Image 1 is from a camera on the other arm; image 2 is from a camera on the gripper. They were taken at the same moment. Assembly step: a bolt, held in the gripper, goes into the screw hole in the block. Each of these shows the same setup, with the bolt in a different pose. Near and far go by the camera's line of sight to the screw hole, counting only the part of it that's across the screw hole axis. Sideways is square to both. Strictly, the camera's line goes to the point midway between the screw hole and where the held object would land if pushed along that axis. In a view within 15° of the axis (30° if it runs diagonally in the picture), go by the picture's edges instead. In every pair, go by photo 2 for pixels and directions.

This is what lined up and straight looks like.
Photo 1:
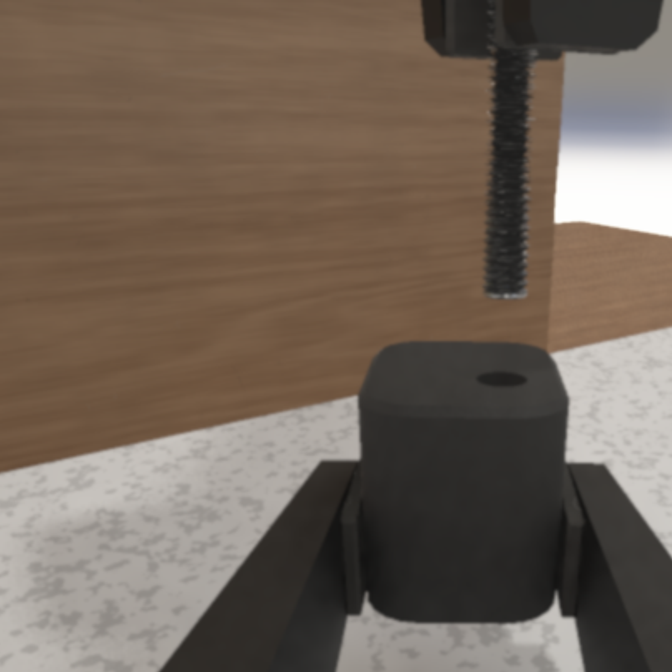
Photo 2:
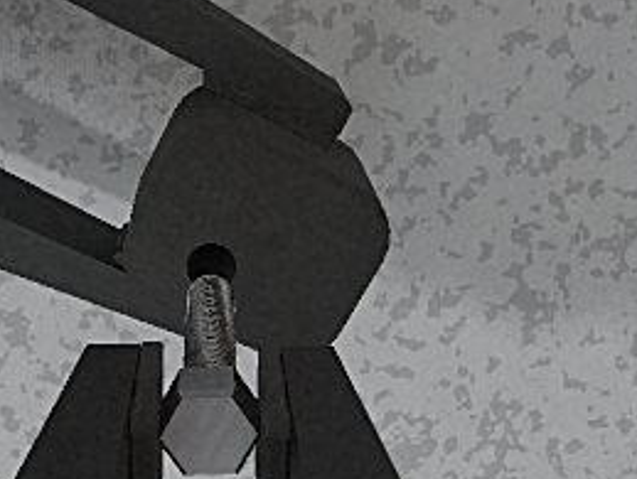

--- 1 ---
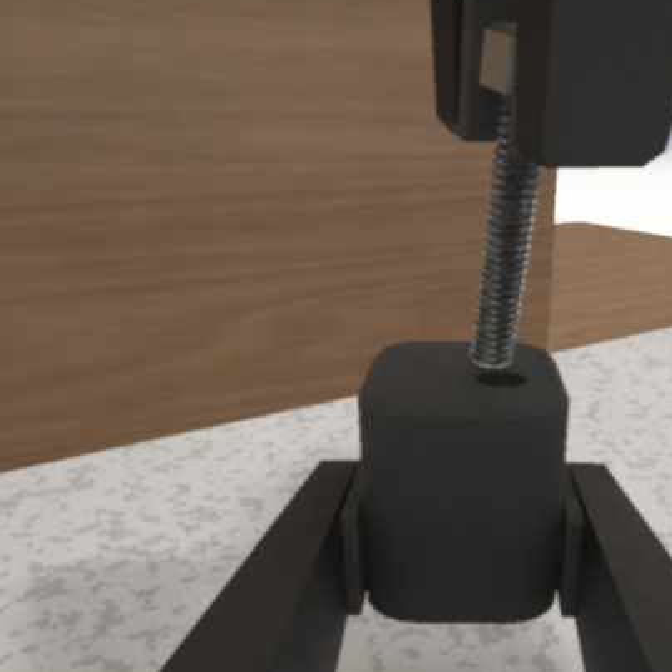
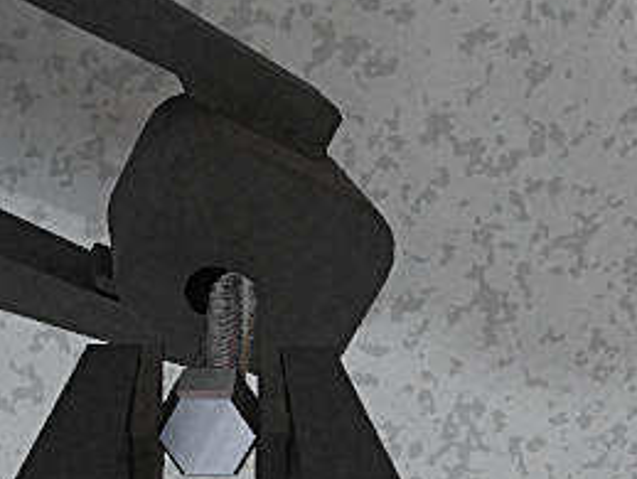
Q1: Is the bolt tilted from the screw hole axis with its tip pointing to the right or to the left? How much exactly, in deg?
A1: 11° right

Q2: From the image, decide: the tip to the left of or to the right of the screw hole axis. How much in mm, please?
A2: 2.7 mm right

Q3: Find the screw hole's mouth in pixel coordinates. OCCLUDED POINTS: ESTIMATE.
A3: [210, 291]

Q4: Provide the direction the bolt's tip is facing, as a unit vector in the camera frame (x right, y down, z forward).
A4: [0.07, -0.41, 0.91]

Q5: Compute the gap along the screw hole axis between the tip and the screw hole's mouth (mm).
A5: 1.9

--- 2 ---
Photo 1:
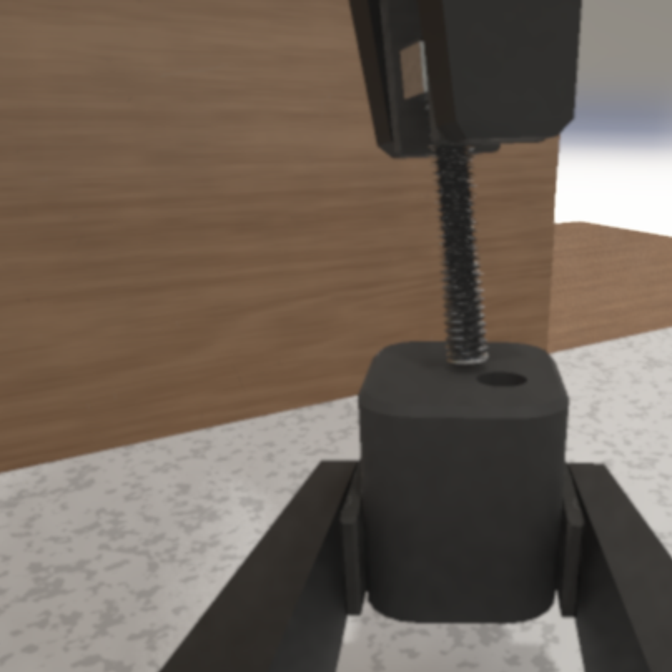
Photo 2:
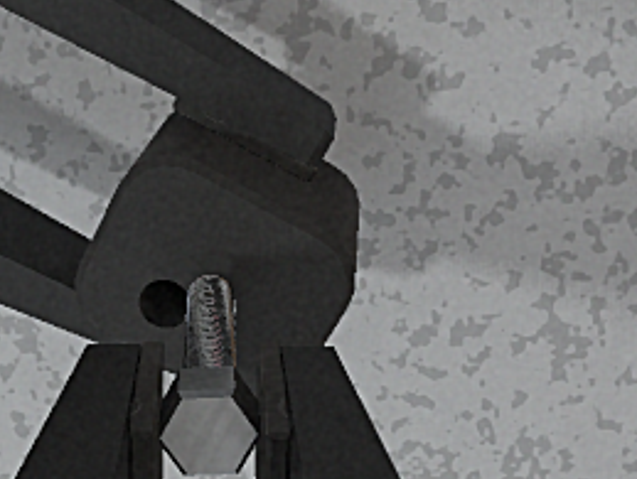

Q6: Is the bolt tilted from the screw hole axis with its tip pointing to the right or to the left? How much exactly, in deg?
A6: 6° left

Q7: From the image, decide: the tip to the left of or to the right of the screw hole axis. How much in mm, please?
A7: 5.1 mm right

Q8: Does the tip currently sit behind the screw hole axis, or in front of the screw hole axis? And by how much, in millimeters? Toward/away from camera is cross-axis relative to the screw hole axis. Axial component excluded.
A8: 4.1 mm in front

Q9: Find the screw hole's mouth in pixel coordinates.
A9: [164, 304]

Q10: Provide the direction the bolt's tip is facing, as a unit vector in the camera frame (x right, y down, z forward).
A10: [-0.01, -0.40, 0.92]

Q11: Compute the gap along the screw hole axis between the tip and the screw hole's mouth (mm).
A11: 1.1

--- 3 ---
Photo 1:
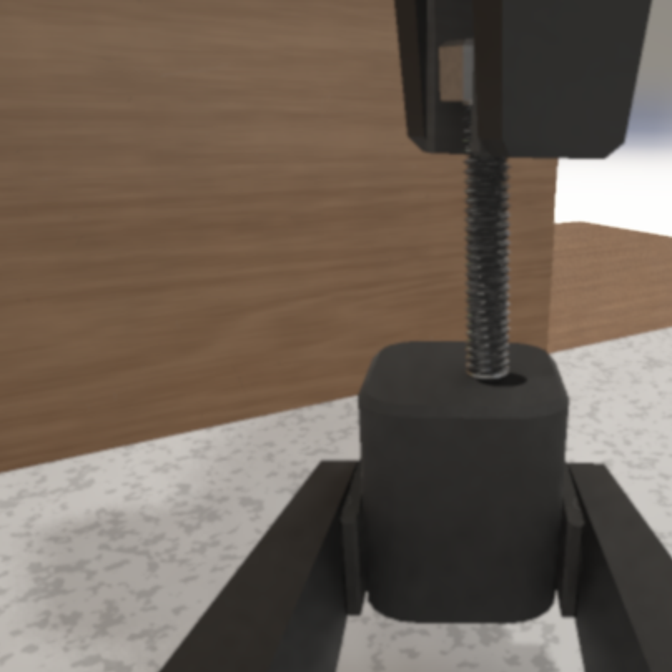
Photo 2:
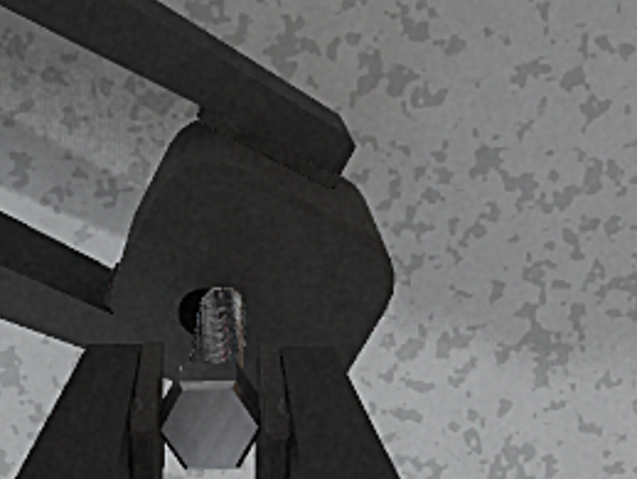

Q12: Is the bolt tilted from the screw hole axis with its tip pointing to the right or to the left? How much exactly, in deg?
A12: 2° right

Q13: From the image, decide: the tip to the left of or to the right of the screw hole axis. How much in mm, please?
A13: 2.4 mm right

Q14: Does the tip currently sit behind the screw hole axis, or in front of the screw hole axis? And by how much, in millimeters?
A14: 1.0 mm in front

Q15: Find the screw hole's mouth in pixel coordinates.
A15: [204, 313]

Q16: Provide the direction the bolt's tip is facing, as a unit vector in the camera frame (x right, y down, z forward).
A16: [0.03, -0.34, 0.94]

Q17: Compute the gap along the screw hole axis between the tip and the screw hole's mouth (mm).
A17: 0.3
